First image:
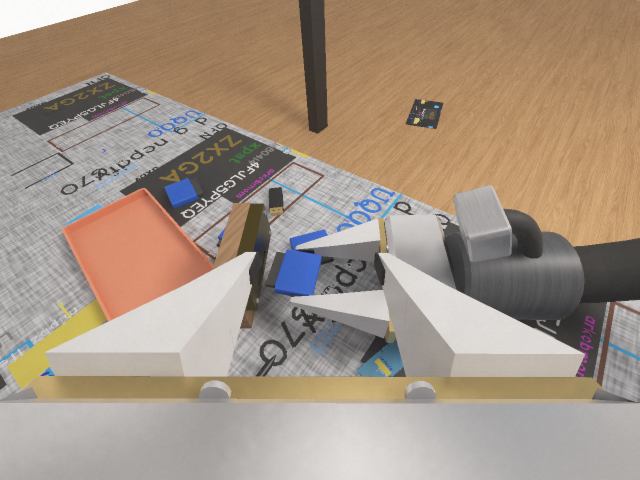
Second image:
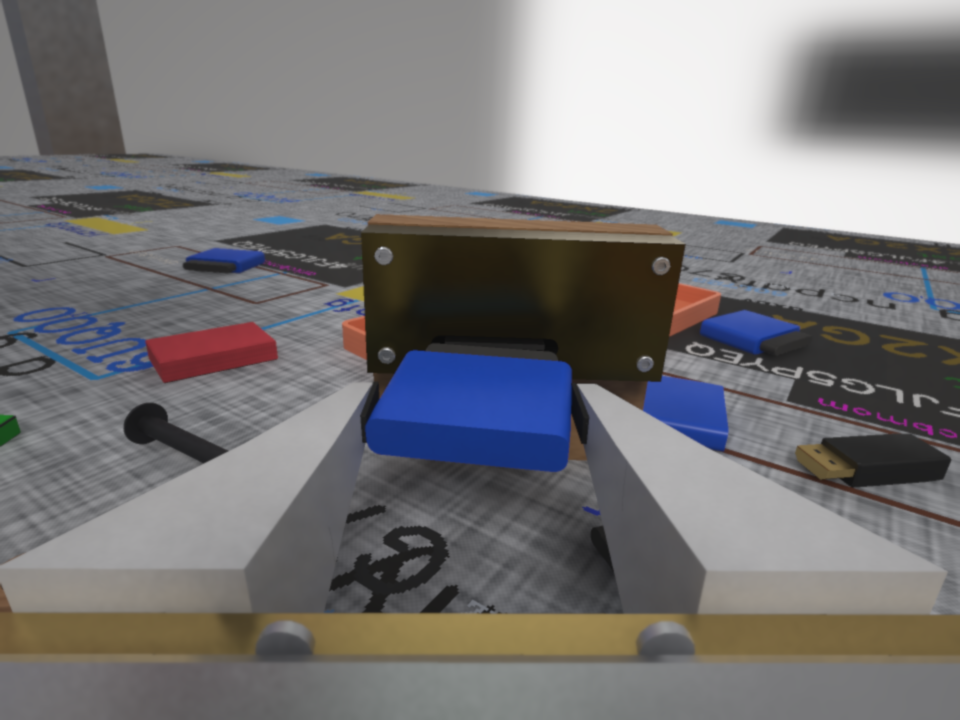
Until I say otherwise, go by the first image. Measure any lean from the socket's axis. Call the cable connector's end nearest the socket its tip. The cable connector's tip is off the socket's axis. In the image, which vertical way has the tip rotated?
Up

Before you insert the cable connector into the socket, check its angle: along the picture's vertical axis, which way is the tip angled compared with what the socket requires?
Up

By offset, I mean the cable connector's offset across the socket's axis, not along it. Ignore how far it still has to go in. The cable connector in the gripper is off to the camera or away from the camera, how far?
To the camera, 1.3 mm.

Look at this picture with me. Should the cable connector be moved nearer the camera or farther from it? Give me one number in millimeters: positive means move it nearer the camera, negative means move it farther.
-1.3 mm

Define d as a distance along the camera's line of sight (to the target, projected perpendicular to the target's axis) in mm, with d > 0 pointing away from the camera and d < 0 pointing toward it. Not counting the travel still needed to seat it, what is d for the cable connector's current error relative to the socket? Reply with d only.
-1.3
